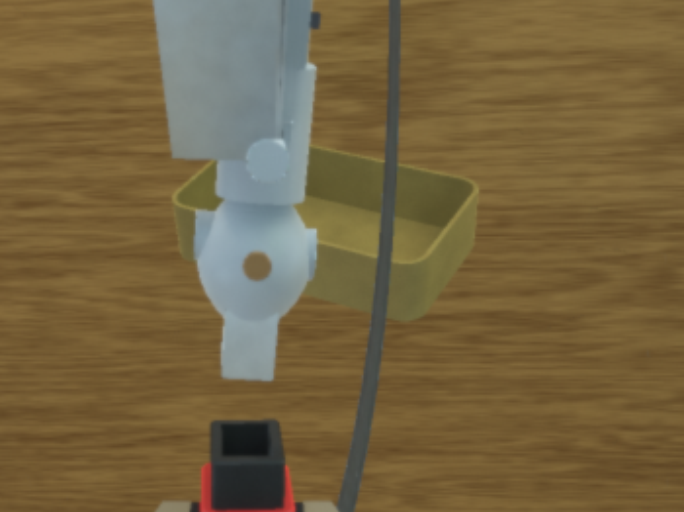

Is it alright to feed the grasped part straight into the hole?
No. Tilt the grasped part's rear end 4° left, pivoting on its leading end. Move the grasped part 2 mm away from the camera. Then push it straight in.
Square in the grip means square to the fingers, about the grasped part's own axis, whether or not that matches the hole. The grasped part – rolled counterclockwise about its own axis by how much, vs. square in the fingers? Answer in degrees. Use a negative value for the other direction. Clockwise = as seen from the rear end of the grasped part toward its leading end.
11
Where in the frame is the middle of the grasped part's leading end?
(246, 366)
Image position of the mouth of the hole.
(246, 439)
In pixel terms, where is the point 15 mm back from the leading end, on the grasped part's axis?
(254, 260)
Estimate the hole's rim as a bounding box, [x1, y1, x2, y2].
[221, 423, 273, 456]
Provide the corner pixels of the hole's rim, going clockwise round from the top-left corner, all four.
(221, 423), (268, 423), (273, 455), (222, 456)
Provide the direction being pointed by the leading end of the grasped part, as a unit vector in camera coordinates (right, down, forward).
[-0.07, 0.92, 0.38]
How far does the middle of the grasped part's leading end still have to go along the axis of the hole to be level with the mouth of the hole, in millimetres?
12 mm
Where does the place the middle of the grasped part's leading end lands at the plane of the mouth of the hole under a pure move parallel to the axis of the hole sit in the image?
(246, 444)
